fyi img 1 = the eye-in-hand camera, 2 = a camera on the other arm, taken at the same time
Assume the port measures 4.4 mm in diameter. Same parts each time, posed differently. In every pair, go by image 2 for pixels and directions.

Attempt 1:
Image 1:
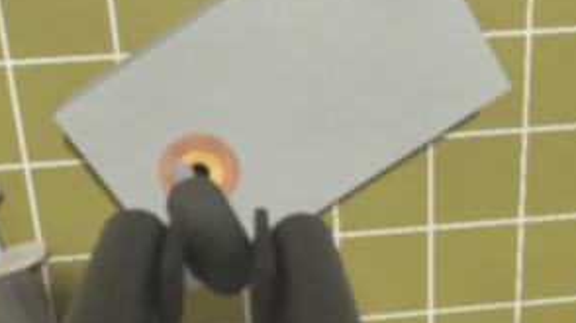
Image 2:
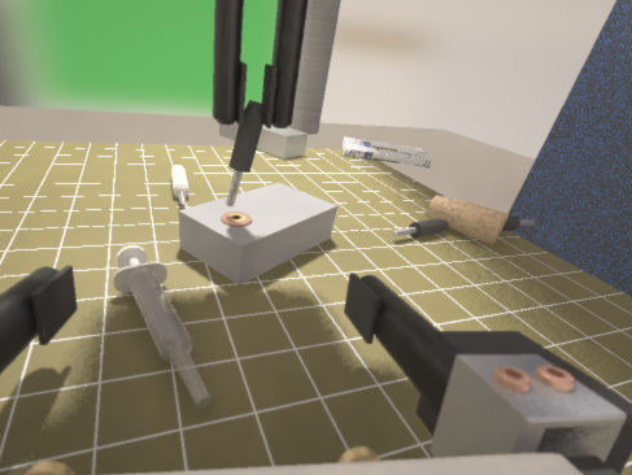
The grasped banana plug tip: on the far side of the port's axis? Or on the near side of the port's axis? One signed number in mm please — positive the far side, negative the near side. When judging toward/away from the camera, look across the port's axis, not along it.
2
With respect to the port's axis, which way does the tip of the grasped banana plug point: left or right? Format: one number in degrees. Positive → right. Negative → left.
-11
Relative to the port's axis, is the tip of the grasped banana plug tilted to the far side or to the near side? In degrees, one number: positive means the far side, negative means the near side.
-1
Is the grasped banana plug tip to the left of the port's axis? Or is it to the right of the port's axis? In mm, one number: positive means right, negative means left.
-4
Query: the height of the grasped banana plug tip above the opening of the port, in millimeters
5 mm

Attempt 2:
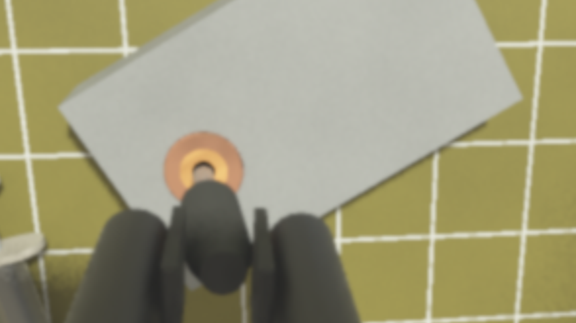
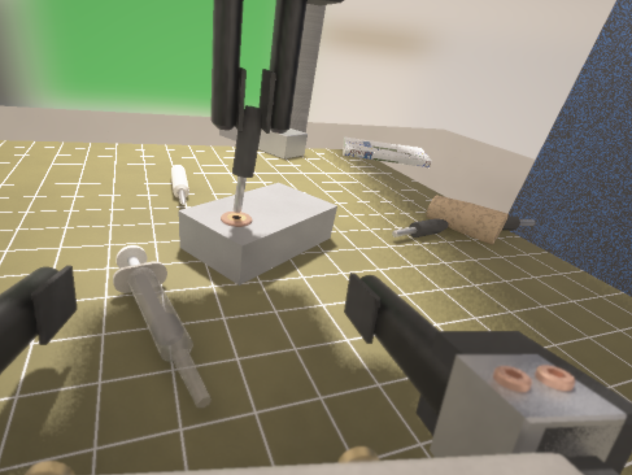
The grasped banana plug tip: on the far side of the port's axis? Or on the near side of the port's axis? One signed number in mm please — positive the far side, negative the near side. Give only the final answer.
0
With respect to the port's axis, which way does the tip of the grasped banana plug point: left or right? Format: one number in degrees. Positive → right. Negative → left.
-5
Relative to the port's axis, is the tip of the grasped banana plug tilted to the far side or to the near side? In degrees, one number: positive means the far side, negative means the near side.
-2
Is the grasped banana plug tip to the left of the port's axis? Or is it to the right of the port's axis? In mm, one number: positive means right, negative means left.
0
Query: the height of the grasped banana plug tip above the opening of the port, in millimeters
3 mm

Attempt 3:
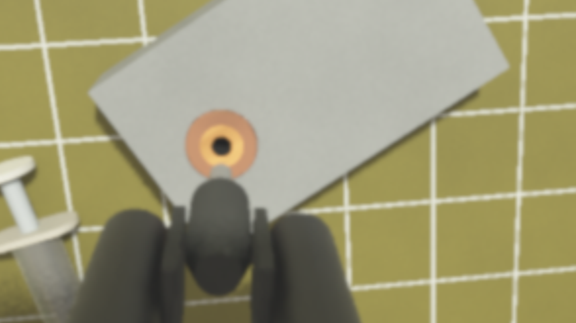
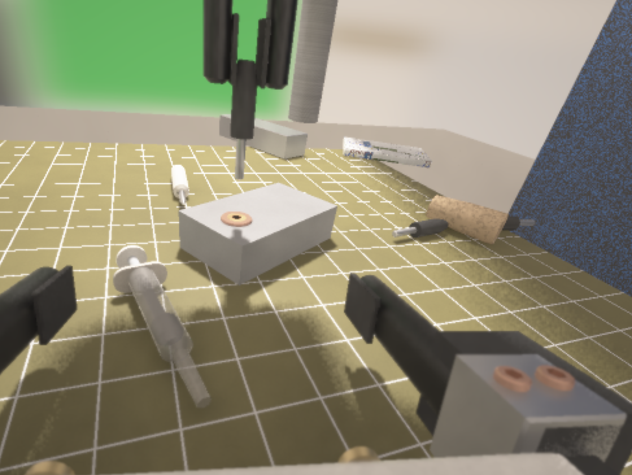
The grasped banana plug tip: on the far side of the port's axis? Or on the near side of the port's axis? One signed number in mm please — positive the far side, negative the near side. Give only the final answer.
0
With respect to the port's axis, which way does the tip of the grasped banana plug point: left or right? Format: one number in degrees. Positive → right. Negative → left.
0
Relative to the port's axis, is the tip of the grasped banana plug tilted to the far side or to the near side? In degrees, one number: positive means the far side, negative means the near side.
0
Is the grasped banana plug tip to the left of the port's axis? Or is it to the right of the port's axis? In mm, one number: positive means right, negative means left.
0
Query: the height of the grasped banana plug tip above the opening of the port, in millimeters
19 mm

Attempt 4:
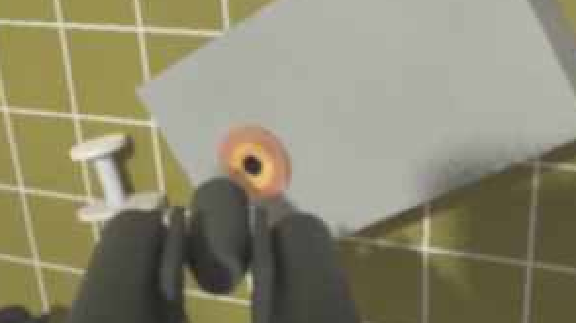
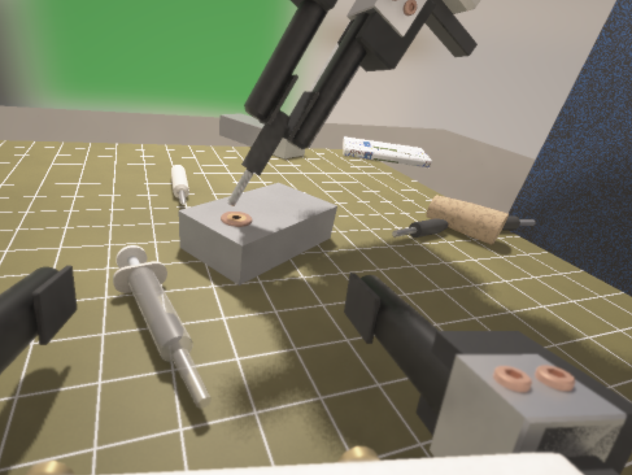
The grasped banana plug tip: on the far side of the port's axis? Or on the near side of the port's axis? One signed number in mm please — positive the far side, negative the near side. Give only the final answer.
0
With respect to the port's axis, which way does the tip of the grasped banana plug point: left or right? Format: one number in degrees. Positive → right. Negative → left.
-27
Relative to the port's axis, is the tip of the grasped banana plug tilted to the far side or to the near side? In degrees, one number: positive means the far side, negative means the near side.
-13
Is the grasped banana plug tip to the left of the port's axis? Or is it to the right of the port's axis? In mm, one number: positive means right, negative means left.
-3
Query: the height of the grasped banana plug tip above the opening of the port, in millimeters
6 mm
